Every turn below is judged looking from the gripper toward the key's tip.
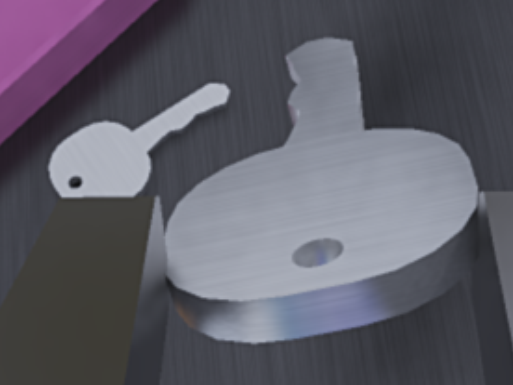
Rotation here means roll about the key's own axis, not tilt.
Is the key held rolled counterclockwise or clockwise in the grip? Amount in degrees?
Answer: counterclockwise, 12.3 deg
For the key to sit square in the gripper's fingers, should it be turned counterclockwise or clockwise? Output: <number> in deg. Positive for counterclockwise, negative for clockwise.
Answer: -12.3
